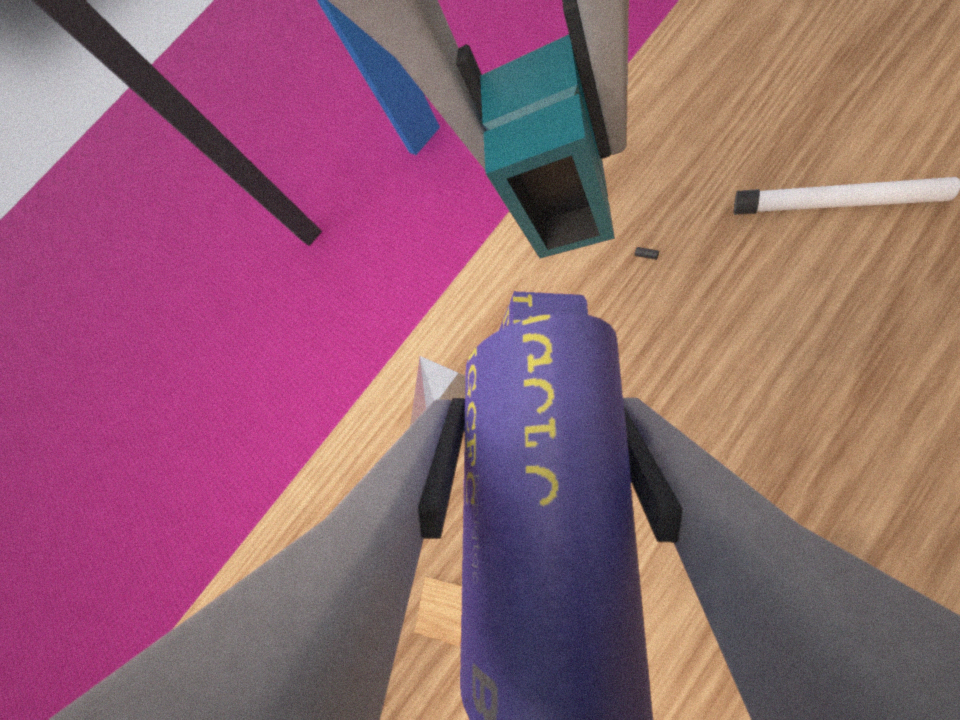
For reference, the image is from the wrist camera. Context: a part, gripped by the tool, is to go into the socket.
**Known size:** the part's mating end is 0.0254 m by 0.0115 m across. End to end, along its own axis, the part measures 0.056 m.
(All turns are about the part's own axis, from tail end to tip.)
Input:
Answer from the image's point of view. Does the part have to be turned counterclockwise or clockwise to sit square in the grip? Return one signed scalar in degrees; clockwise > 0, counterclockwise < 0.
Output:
-10
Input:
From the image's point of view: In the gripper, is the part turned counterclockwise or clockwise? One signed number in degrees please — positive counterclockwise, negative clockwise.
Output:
-10
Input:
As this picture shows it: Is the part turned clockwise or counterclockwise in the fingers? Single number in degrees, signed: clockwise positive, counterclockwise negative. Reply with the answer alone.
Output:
10
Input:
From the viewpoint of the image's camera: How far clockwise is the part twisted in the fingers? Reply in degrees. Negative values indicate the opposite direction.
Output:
10
